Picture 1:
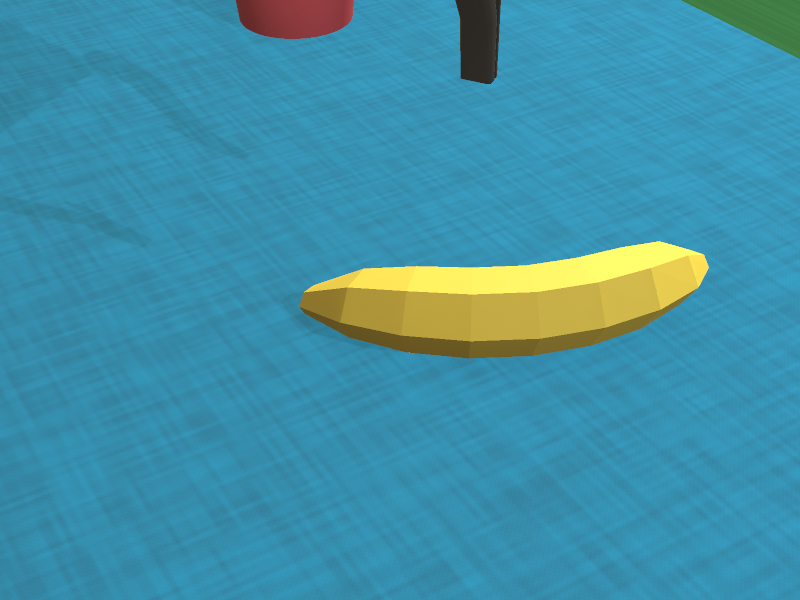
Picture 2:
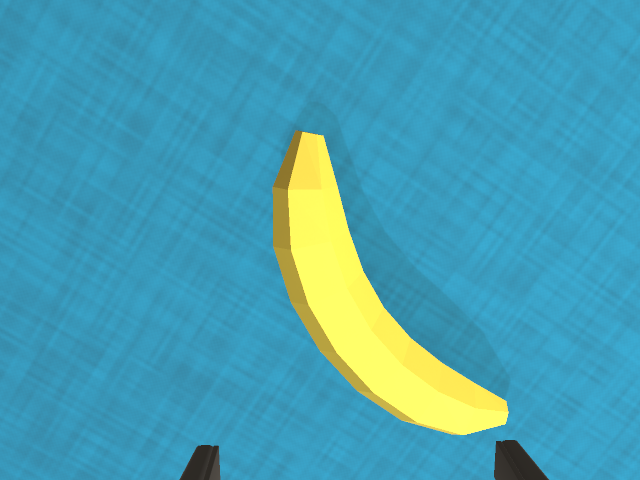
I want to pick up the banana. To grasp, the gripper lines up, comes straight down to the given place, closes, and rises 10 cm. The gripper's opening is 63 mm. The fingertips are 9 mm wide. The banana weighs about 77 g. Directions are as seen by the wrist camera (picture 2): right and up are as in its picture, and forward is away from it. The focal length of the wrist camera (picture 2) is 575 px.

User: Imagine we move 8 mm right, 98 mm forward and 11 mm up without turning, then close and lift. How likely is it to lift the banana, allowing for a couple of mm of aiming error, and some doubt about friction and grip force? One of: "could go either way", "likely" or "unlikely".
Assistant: unlikely
